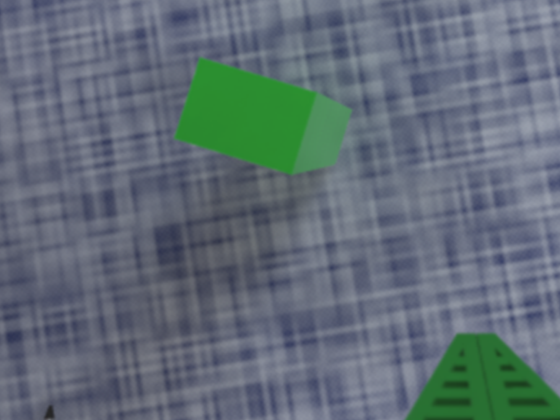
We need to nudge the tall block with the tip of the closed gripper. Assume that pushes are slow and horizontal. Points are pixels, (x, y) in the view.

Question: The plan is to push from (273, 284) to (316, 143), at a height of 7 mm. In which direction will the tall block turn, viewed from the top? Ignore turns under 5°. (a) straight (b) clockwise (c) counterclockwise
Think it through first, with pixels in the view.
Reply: In the view, it goes mostly up.
The center of mass is at (280, 121). Projected to the push's height, it's at (301, 124).
The push's line passes right of the center of mass.
Pushing up, right of the center of mass, turns it counterclockwise.
Answer: c
